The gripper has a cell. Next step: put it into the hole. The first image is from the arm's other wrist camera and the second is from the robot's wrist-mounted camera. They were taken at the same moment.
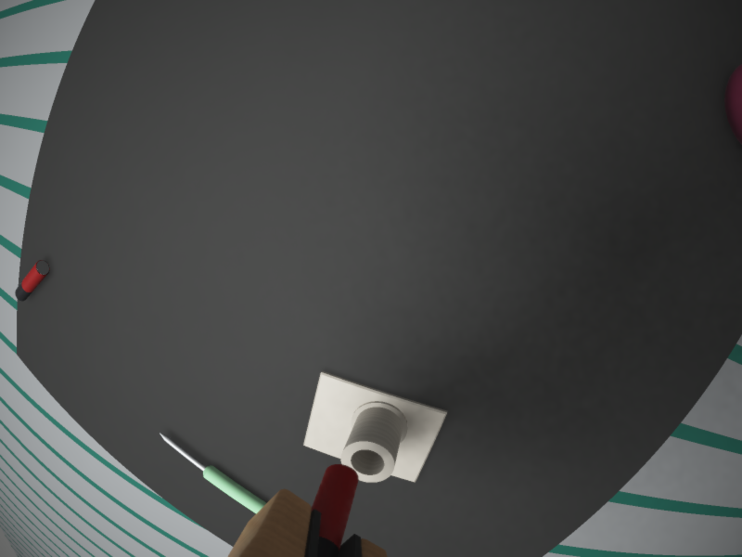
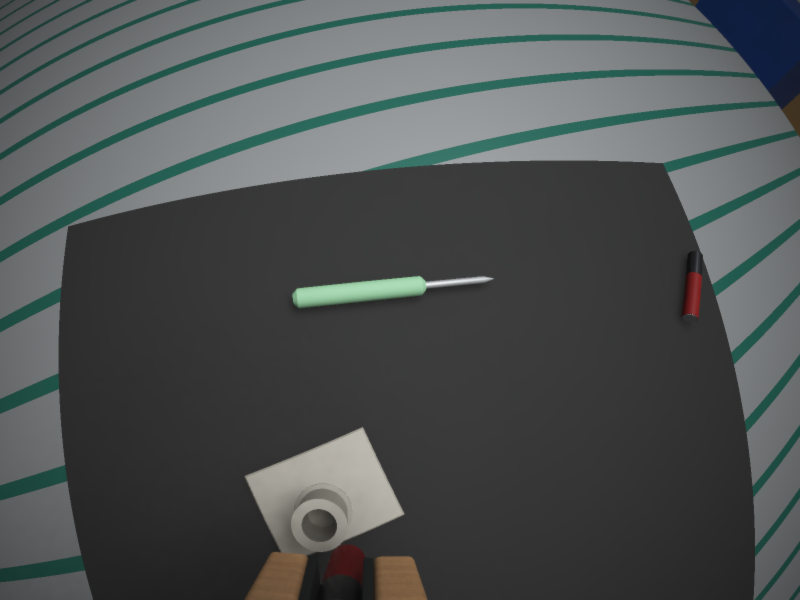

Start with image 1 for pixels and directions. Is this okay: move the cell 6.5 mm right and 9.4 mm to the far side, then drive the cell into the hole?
No. Swing the cell's tail end 3° left and 2° to the near side, pivoting on its tip. Then make that move, and slide it straight in.
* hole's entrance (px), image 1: (367, 462)
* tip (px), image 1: (342, 475)
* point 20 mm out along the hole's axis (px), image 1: (354, 500)
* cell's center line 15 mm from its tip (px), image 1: (330, 510)
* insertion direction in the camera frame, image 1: [0.21, -0.22, 0.95]
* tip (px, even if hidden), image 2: (348, 559)
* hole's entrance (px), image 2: (319, 525)
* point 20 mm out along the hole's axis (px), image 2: (315, 541)
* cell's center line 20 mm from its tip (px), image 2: (343, 582)
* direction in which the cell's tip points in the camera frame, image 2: [-0.03, 0.30, 0.95]
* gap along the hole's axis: 20.5 mm
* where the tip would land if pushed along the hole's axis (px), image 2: (347, 541)
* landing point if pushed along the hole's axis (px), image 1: (356, 438)
